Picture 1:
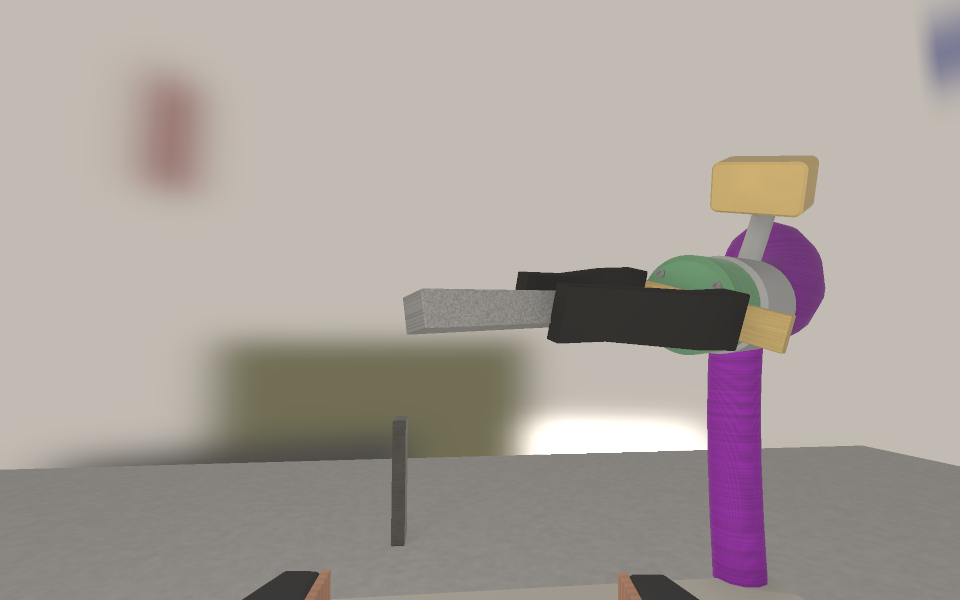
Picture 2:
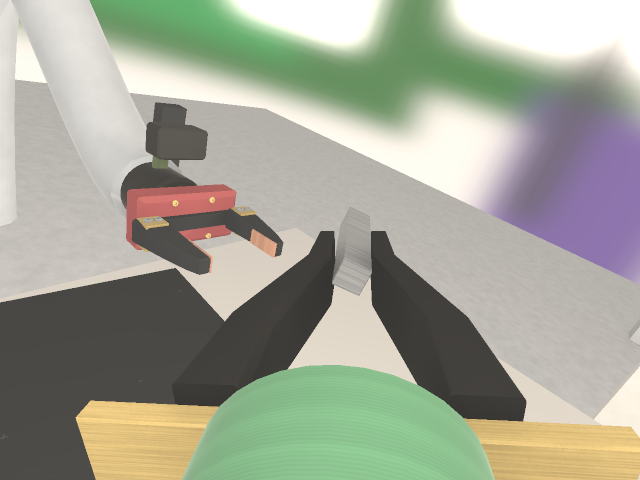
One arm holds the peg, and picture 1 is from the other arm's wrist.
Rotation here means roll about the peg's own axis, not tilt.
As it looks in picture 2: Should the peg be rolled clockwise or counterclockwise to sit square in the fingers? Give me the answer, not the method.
Counterclockwise
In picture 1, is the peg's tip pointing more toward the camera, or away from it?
Toward
